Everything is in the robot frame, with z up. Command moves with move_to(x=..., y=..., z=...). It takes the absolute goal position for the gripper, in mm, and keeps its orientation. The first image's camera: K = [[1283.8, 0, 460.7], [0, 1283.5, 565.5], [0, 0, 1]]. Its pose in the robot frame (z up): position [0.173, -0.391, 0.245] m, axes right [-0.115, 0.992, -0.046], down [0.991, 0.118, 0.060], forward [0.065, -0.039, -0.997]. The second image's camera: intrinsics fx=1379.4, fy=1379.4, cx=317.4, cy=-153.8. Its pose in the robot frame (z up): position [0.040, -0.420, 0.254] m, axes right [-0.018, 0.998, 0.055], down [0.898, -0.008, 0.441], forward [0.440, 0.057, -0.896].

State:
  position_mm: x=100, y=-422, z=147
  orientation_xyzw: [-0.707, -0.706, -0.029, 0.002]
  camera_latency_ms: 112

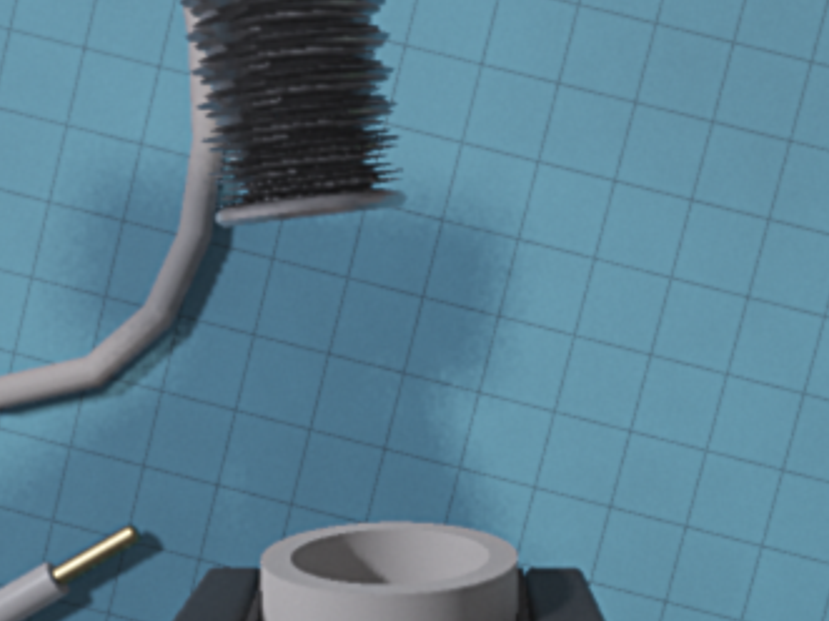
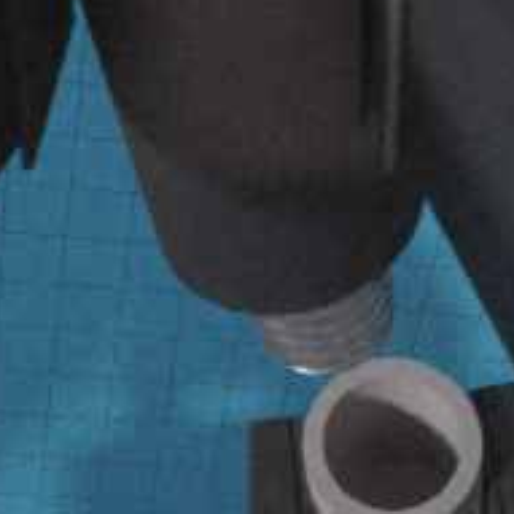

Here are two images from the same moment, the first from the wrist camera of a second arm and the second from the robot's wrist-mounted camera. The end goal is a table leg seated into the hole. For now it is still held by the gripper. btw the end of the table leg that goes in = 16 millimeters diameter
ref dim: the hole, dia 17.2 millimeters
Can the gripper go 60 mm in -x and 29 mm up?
move_to(x=40, y=-422, z=176)
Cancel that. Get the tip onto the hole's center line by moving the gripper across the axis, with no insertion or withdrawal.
move_to(x=100, y=-416, z=148)
